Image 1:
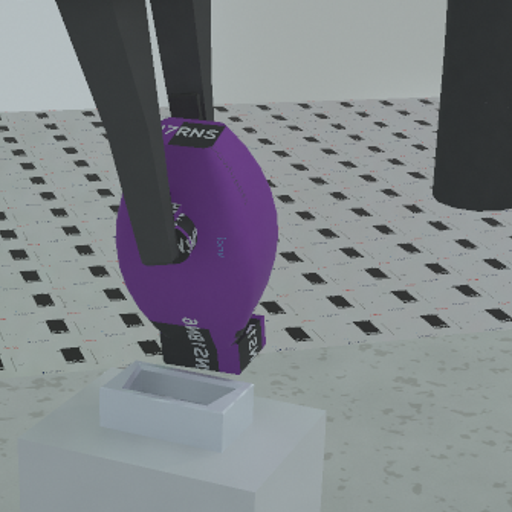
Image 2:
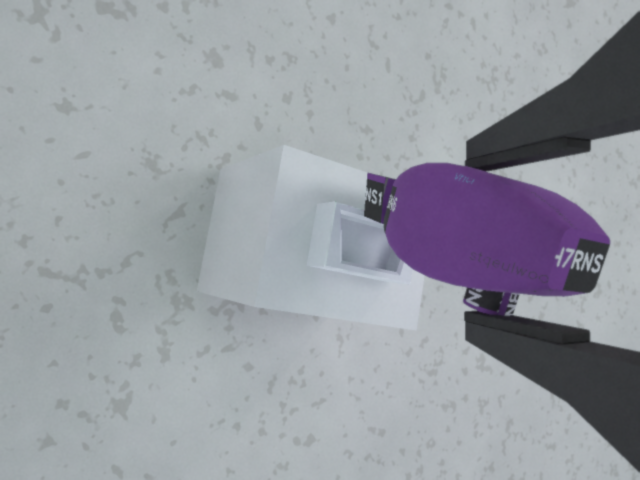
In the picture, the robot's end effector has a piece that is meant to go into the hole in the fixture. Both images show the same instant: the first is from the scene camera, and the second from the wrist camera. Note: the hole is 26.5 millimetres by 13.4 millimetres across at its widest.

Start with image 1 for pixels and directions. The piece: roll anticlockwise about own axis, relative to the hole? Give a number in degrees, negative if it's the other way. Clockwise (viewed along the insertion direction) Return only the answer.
4.4

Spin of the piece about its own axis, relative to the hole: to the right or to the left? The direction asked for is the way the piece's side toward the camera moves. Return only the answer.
Right

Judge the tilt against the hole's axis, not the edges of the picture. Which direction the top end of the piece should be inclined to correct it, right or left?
It should be inclined to the right.

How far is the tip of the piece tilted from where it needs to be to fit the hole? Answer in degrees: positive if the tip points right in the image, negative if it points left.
+6.0°

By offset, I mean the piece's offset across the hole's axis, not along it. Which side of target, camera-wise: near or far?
Far.

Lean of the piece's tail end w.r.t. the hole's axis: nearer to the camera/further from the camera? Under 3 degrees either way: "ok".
Nearer

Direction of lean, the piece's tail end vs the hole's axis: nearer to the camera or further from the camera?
Nearer

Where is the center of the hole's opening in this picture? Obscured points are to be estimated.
[177, 385]

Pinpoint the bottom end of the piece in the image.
[210, 355]

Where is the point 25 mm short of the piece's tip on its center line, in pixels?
[201, 273]

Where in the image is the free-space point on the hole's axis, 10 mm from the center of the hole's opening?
[177, 347]

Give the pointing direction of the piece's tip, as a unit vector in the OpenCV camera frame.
[0.06, 0.77, 0.63]

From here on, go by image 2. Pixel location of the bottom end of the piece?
[395, 200]

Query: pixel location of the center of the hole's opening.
[375, 244]

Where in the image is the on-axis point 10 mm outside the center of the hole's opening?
[396, 244]

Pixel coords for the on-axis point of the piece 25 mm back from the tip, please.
[450, 218]

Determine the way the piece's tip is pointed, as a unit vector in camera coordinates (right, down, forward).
[-0.45, -0.26, 0.85]

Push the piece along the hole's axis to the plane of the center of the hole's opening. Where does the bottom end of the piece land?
[388, 201]

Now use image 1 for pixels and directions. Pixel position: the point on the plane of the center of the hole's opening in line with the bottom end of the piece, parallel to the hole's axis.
[210, 366]

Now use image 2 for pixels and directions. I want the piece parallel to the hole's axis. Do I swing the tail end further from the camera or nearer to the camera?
Further

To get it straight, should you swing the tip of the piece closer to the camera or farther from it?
closer
